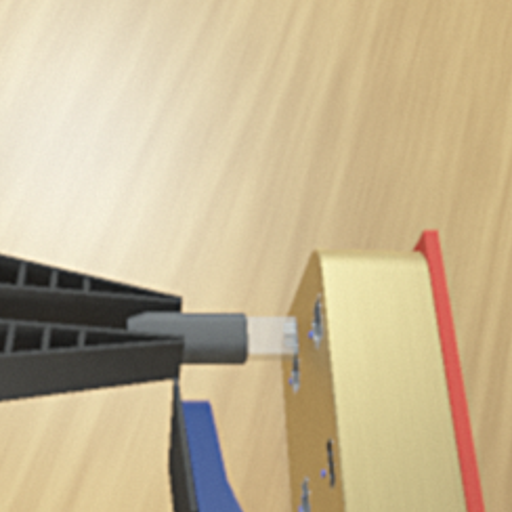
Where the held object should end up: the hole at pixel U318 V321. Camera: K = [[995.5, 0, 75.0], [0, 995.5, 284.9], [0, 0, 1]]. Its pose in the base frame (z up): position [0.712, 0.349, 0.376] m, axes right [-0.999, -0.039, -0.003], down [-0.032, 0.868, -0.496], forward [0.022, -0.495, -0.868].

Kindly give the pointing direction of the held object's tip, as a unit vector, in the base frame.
[-1.00, -0.02, 0.03]
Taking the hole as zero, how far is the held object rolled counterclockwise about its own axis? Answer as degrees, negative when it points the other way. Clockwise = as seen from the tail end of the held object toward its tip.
-6
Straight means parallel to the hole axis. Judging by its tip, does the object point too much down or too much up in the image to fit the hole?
up
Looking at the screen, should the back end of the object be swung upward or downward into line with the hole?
upward
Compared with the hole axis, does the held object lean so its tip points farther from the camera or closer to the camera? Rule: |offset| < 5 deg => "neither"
neither
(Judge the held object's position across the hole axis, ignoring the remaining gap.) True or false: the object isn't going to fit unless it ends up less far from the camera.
True
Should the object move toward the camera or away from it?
toward
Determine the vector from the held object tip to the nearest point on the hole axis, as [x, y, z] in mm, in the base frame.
[0.0, 2.4, 16.2]
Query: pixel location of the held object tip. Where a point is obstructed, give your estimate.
[295, 338]
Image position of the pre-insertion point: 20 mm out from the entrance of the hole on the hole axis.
[248, 319]
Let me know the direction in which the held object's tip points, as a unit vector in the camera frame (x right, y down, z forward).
[1.00, 0.00, -0.04]
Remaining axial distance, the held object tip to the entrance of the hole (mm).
3.2 mm
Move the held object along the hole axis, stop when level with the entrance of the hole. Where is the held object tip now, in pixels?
[306, 339]
